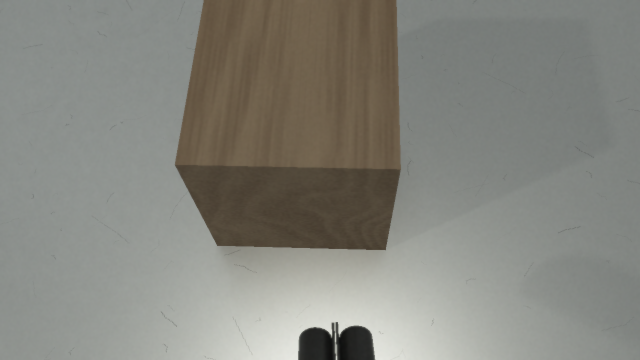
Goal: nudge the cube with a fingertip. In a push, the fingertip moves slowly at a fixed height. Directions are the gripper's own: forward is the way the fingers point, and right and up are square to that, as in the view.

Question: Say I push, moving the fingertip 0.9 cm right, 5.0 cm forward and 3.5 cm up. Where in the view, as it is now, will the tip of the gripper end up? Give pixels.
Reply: (359, 112)

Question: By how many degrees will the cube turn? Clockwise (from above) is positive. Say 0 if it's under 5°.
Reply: -24
